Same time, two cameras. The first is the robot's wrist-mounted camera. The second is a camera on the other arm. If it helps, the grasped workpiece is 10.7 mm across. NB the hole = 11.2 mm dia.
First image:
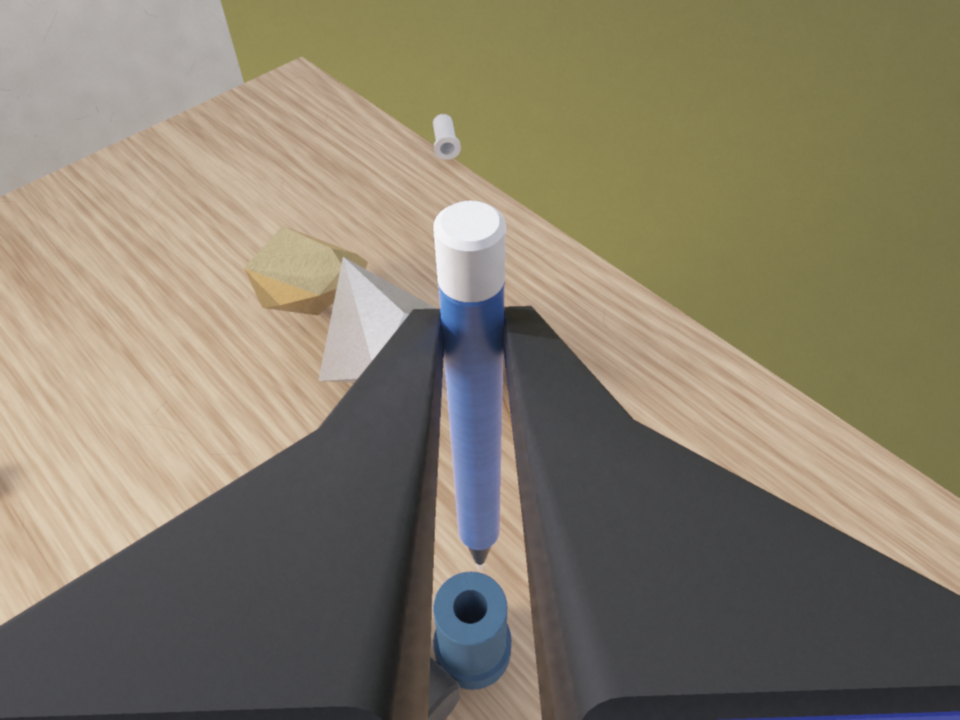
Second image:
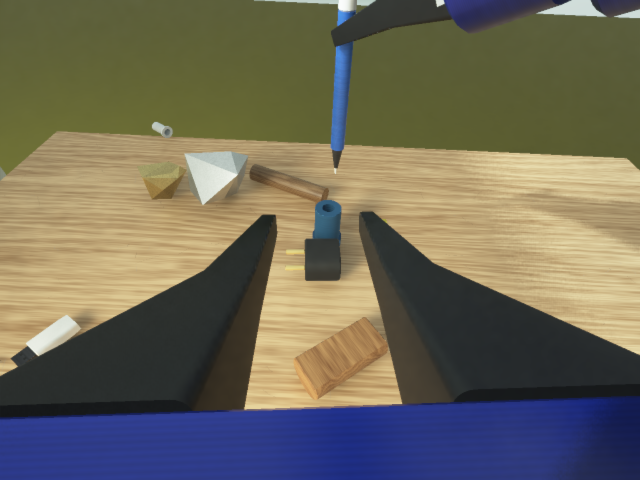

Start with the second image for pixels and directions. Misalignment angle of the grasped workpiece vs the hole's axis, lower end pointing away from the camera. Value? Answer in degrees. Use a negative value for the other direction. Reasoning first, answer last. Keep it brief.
Lower end at [335, 173]
50 mm back along its center line: [339, 116]
If it were straight, that would be at [339, 116]
The difference has a component of 0.0 px away from the camera
At about 0.63 px/mm, that's 0.0 / 0.63 = 0.0 mm
Its top leans asin(0.0 / 50) = 0° that way
Answer: 0
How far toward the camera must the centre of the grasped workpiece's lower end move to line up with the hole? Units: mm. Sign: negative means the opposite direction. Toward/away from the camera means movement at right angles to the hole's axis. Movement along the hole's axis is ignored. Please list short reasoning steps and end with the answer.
The second image: lower end at [335, 173], hole at [328, 207]
The first image: lower end at [480, 568], hole at [470, 606]
Let g be the gap along the axis, d the offset away from the second image's camera, and s the offset to the right in the second image
s ≈ 4.1 mm
In the second image it looks 28.9 mm out along the axis: 0.76 g + 0.64 d - 0.01 s = 28.9
In the first image it looks 3.5 mm across the axis (right is positive): 0.79 d + 0.61 s = 3.5
Solving: g = 37.0 mm, d = 1.3 mm
Answer: 1.3
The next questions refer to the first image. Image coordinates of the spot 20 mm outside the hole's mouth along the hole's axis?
[468, 583]
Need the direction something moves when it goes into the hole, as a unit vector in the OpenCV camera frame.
[0.01, 0.61, 0.79]
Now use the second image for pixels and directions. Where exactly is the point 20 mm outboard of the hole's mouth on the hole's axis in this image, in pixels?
[329, 190]
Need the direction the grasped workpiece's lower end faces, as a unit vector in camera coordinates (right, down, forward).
[-0.03, 0.70, 0.71]
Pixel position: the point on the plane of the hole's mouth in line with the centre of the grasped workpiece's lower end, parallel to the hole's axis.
[333, 207]
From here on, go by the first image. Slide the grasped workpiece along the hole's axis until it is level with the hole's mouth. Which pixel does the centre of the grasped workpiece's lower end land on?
[481, 613]
